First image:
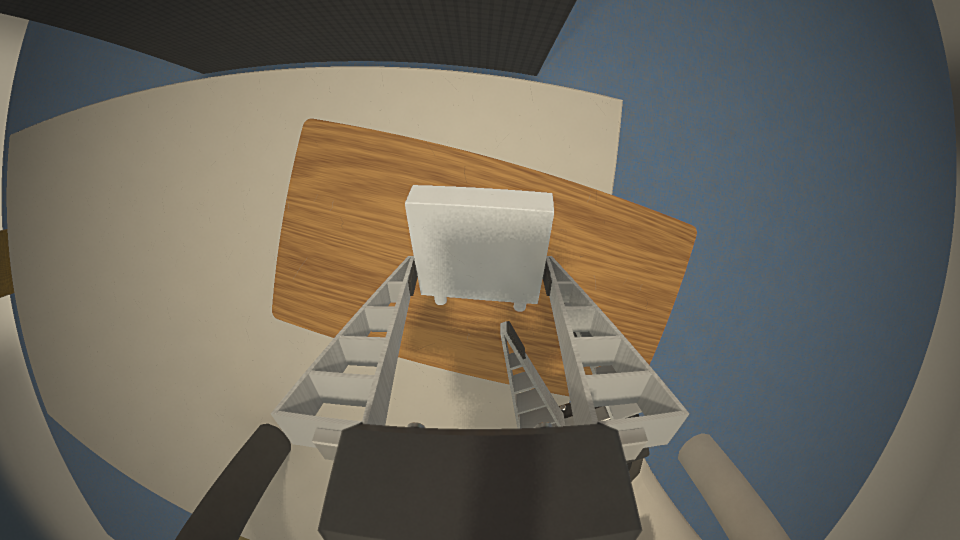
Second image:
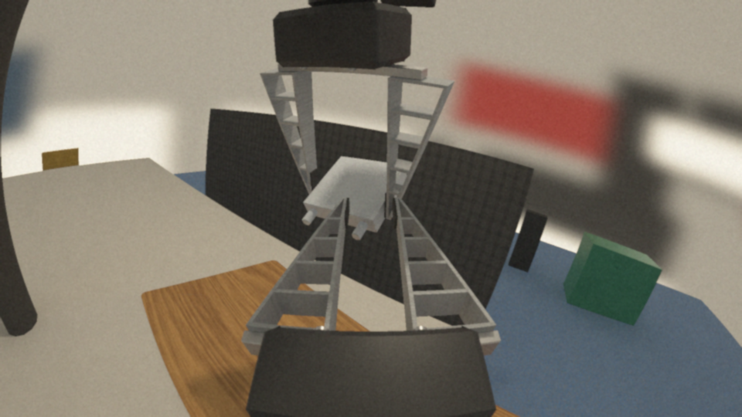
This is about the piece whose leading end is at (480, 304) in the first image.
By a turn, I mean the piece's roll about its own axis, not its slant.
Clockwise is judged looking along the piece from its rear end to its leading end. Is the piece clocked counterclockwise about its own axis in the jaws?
no
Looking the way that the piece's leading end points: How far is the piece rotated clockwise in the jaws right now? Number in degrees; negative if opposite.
+6
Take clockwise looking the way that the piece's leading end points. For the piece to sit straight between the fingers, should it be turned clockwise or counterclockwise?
counterclockwise
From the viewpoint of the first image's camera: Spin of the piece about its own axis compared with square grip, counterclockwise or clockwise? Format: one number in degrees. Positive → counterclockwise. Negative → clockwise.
-6
